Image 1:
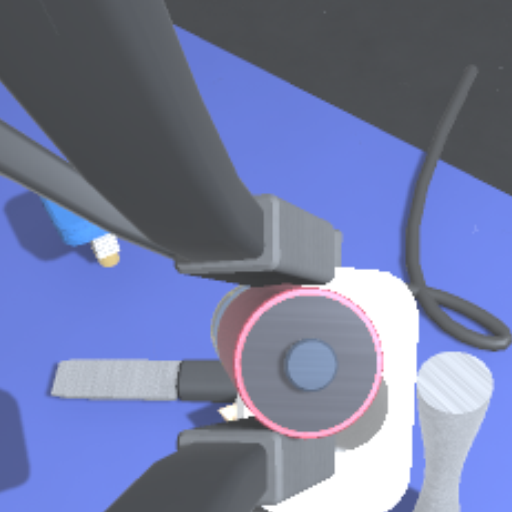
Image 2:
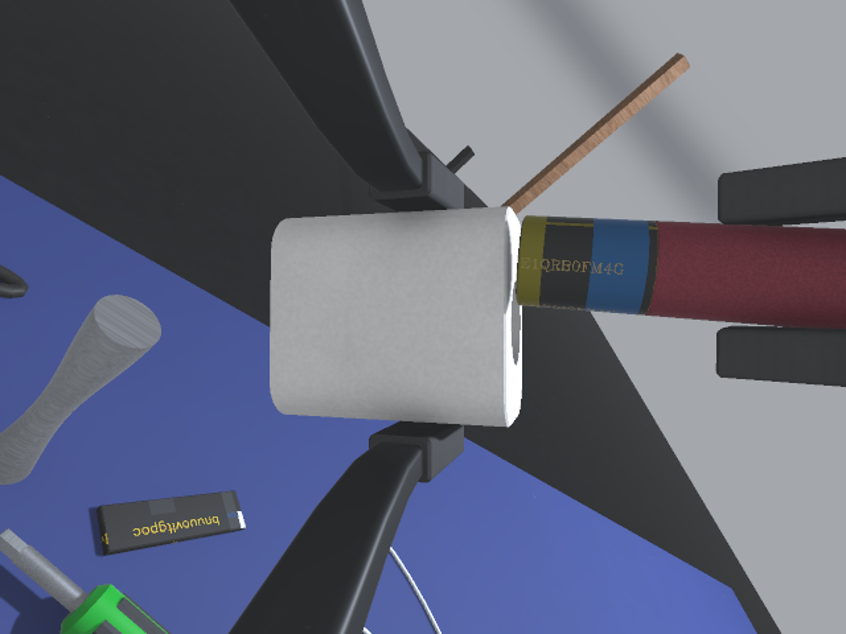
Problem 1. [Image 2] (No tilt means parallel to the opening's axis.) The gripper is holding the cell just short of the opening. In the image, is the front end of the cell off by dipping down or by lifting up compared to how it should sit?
up

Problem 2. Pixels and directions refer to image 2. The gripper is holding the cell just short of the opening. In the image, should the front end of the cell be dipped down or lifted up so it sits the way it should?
down

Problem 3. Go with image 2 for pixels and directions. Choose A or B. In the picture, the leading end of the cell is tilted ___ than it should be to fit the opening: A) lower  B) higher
B

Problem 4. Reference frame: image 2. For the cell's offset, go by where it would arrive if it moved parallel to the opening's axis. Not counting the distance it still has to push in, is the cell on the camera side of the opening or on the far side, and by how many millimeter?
On the camera side, 12.0 mm.

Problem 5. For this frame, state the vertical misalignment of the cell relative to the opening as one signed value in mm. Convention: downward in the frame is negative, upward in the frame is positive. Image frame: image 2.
+10.7 mm

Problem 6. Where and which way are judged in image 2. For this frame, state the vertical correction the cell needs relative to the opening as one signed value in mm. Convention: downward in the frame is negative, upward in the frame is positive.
-10.7 mm

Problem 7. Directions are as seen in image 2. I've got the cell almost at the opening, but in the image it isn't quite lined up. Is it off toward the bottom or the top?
top

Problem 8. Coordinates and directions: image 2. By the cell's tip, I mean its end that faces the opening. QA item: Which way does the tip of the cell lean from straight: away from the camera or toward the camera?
The tip leans 2° toward the camera.

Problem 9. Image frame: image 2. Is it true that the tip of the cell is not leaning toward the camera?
No

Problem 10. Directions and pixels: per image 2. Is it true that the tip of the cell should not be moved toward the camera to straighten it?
Yes
